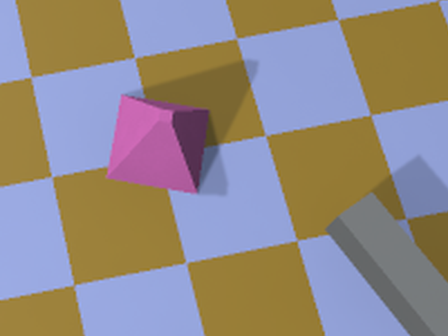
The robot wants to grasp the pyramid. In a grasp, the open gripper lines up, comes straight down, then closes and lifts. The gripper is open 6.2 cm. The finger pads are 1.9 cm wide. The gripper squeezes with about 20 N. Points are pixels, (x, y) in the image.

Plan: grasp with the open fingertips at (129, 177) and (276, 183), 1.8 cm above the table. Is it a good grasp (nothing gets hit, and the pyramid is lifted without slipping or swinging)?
No.
